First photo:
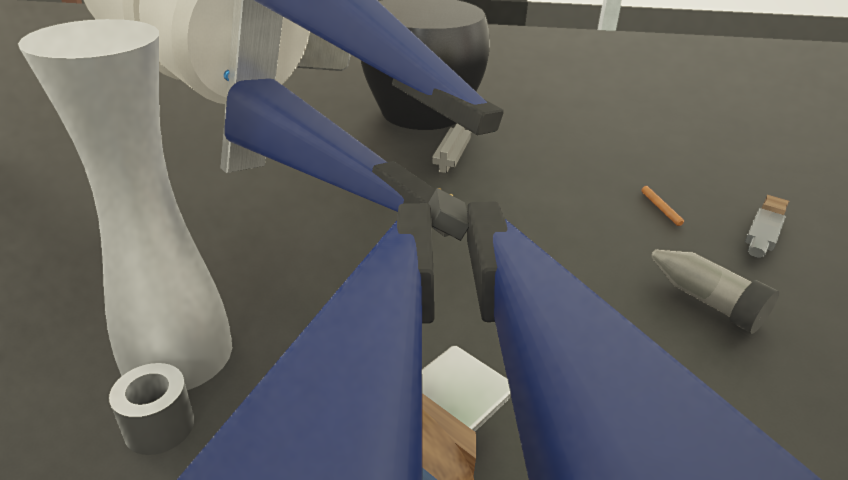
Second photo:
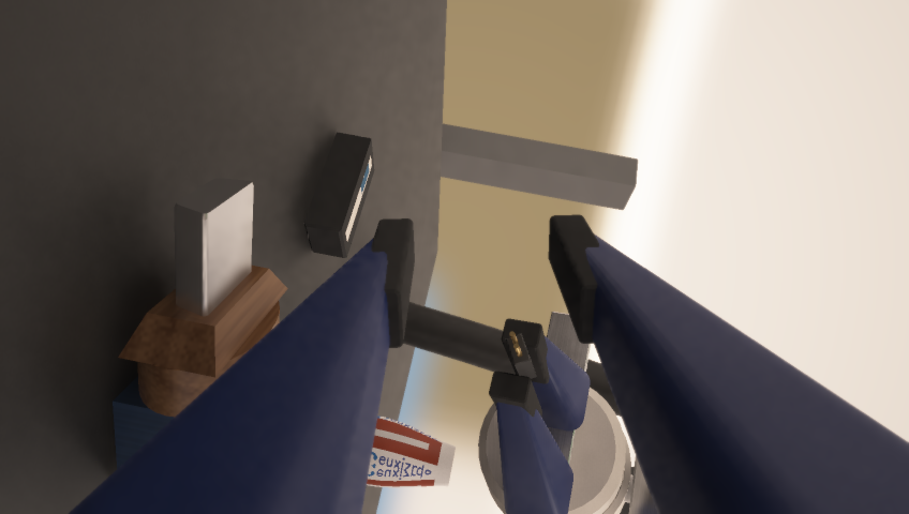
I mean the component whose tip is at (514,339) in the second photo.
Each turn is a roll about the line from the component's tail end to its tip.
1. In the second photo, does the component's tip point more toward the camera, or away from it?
Toward
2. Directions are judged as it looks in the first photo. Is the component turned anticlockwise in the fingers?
No
